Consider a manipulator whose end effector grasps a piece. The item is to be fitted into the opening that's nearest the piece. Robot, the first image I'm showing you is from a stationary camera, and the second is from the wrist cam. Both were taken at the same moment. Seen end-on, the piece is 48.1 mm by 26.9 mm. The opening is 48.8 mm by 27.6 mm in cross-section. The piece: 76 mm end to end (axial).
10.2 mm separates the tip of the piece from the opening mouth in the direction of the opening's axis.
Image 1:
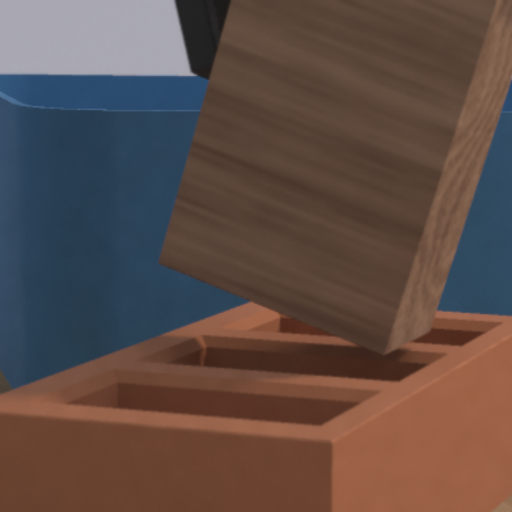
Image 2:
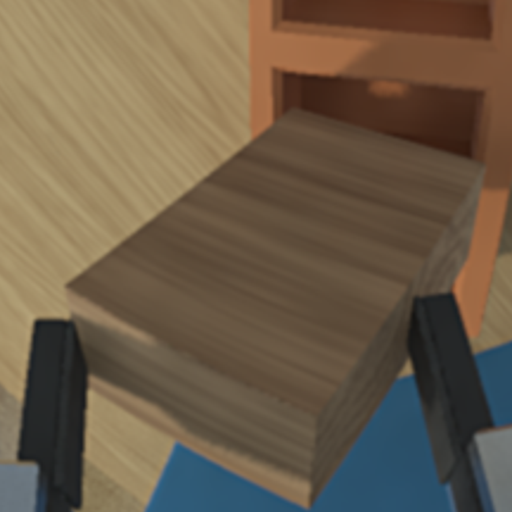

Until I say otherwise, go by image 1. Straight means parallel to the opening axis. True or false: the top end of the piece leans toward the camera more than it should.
True

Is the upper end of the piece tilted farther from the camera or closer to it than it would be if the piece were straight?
closer

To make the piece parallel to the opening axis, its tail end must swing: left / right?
left

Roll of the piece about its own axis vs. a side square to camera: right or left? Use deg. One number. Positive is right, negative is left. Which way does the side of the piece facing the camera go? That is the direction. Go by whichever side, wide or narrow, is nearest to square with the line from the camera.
-18

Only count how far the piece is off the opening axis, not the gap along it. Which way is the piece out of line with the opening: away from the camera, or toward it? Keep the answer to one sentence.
It is out of line away from the camera.

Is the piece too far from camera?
Yes
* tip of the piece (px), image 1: x=296, y=299
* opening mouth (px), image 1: x=294, y=357
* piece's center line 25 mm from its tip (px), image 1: x=332, y=178
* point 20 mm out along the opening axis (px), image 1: x=294, y=254
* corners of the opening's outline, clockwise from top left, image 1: x=147, y=360, x=206, y=337, x=436, y=354, x=391, y=379
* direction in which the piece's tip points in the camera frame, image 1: [-0.31, 0.90, 0.31]
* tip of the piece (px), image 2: x=380, y=183
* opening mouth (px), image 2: x=378, y=135
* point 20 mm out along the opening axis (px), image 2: x=366, y=181
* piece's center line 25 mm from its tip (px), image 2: x=330, y=241
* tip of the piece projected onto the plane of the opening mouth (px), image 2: x=385, y=160
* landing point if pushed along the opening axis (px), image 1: x=296, y=350
